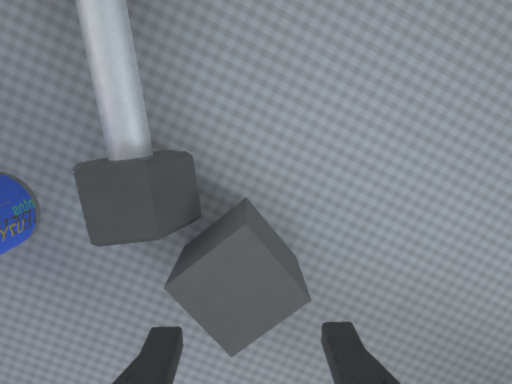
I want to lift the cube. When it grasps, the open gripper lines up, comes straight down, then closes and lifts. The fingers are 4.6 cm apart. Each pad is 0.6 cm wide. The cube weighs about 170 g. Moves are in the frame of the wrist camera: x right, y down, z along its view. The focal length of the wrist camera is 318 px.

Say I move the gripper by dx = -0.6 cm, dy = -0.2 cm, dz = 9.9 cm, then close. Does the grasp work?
No

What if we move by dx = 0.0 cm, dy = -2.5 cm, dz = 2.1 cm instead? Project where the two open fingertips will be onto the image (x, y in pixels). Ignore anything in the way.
(195, 250) and (310, 248)

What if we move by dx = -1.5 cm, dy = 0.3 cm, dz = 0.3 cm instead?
(141, 342) and (275, 339)
